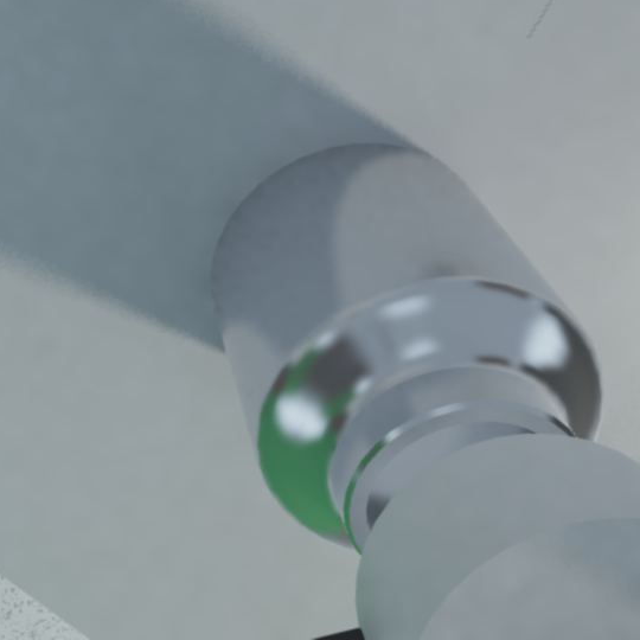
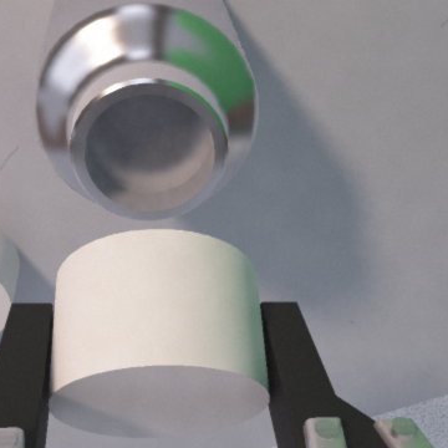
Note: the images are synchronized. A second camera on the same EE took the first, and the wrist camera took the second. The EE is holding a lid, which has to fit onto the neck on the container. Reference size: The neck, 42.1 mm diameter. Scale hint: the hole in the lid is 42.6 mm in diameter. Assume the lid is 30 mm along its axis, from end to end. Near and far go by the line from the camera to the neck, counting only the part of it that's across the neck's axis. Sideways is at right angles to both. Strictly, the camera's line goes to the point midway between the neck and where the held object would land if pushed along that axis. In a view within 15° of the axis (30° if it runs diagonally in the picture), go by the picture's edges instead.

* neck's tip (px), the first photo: (466, 501)
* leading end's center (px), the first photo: (528, 594)
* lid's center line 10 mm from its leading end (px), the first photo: (553, 628)
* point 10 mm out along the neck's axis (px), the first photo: (486, 541)
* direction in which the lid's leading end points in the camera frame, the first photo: [0.11, -0.19, 0.98]
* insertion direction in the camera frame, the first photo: [0.00, -0.50, 0.87]
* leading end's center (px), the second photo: (158, 284)
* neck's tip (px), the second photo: (150, 156)
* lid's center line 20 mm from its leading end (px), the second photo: (159, 362)
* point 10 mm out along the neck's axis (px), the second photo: (151, 176)
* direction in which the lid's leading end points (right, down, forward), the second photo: [-0.06, -0.88, 0.47]
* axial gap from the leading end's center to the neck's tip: 35.5 mm
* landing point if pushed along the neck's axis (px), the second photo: (152, 203)
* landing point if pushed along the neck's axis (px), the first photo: (446, 439)
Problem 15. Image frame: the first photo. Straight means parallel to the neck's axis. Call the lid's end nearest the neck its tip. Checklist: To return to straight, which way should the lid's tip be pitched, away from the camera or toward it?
The tip should be pitched 19.7° toward the camera.
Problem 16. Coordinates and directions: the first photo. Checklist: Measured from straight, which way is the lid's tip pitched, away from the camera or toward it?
The tip is pitched 19.7° away from the camera.
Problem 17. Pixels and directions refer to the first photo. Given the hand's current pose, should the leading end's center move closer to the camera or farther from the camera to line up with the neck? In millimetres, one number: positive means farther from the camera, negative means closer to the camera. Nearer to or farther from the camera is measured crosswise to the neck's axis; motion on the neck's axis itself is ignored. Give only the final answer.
+14.6
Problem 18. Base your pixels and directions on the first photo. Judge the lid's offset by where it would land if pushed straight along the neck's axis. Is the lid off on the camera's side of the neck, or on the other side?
the camera's side
